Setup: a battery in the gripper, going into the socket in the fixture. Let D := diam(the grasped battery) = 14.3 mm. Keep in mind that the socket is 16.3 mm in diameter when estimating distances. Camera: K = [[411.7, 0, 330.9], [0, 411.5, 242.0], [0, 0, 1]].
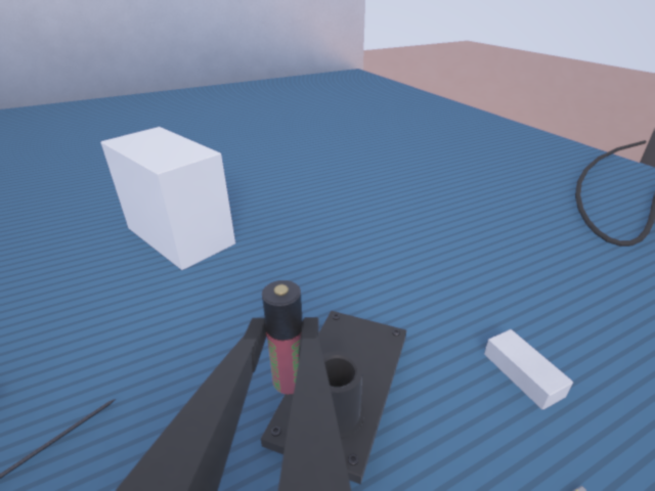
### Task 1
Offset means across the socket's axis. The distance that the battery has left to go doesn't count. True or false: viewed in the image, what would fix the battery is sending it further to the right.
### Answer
True

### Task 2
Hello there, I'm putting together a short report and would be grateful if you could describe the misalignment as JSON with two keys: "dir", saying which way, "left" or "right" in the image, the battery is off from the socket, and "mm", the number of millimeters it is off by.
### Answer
{"dir": "left", "mm": 21.2}

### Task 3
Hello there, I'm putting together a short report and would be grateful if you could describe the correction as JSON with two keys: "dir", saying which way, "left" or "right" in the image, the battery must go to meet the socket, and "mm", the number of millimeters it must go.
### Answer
{"dir": "right", "mm": 21.2}

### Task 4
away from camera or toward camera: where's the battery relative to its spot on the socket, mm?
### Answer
toward camera, 6.8 mm

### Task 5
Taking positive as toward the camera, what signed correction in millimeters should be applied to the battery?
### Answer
-6.8 mm
